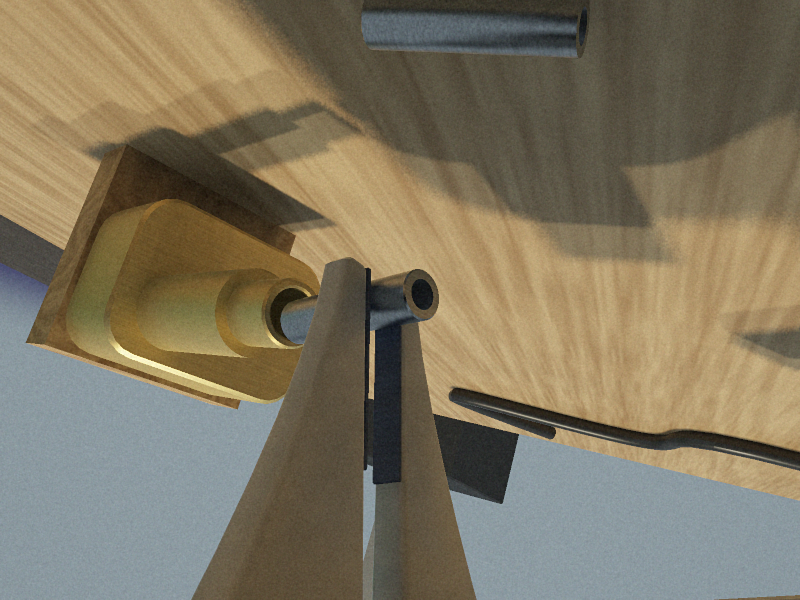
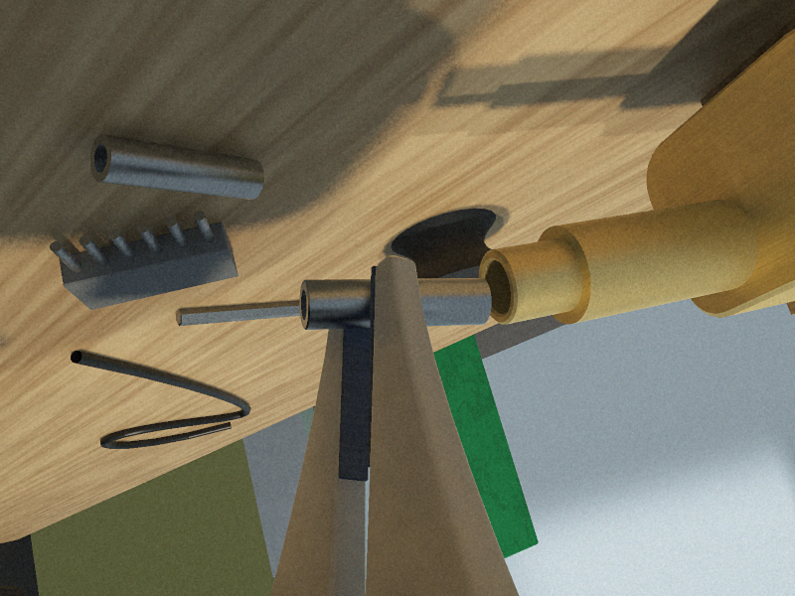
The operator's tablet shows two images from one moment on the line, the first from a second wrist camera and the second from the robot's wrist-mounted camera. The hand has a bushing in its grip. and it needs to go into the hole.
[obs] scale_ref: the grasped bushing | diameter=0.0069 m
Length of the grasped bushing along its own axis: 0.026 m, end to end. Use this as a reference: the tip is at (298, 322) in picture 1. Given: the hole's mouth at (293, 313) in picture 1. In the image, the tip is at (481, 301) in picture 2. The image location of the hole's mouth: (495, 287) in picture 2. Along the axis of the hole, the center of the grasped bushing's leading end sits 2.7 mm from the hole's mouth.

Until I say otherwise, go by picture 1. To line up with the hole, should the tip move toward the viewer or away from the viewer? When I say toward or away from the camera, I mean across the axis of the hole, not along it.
Away
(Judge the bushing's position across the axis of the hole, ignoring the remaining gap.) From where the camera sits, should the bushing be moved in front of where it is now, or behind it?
behind
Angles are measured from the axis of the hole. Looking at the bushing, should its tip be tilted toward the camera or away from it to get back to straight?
away
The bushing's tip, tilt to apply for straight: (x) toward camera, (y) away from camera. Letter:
y
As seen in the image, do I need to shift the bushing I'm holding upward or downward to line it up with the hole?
upward
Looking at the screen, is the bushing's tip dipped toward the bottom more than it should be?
Yes
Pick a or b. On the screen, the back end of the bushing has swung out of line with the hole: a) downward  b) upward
b
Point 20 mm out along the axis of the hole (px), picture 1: (374, 313)
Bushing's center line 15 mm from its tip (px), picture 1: (363, 307)
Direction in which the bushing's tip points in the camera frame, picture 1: [-0.71, 0.15, 0.69]
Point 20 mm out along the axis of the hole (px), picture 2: (369, 311)
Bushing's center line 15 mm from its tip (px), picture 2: (384, 303)
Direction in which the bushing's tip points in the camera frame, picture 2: [0.95, -0.02, 0.31]
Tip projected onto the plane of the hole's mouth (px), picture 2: (497, 298)
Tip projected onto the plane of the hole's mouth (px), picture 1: (289, 321)
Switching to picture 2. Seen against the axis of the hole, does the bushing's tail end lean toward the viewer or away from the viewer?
Away
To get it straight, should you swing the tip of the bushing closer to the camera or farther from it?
farther
